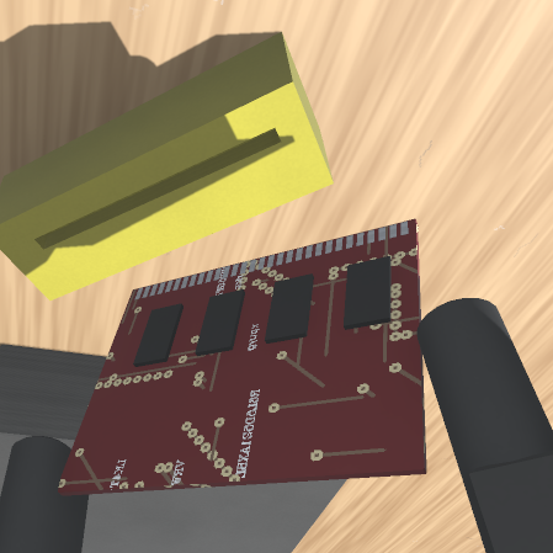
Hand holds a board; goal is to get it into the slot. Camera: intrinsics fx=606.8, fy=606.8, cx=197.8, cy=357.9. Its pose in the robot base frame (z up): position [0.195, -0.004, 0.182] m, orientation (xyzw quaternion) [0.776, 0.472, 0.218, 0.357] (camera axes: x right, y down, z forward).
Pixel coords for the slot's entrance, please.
(149,193)
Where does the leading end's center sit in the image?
(259,260)
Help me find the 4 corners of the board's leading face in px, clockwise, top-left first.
(136,288), (409,219), (411,226), (140,293)
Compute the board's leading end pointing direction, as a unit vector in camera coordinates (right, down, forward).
[0.20, -0.76, 0.62]
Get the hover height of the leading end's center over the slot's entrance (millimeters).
24.8
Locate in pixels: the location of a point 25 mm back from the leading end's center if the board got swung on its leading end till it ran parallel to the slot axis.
(268,352)
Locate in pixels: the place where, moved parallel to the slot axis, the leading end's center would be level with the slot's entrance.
(252,190)
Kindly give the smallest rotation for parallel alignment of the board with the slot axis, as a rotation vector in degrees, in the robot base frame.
[-11, 4, 0]
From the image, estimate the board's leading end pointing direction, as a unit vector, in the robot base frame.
[0.07, 0.19, -0.98]
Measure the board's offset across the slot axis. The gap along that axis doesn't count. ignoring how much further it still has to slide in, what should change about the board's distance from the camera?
make it farther
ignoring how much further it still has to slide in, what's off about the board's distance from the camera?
it's too close
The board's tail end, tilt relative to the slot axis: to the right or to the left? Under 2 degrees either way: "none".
left
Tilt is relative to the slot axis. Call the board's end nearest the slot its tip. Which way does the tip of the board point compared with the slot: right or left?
Right
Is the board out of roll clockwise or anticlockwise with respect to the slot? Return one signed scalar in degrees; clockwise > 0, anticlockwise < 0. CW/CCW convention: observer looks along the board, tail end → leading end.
0
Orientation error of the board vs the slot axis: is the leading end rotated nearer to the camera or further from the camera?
nearer
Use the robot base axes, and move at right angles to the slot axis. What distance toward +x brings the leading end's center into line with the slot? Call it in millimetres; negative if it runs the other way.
-10.2
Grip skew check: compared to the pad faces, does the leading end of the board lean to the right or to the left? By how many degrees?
11 degrees right
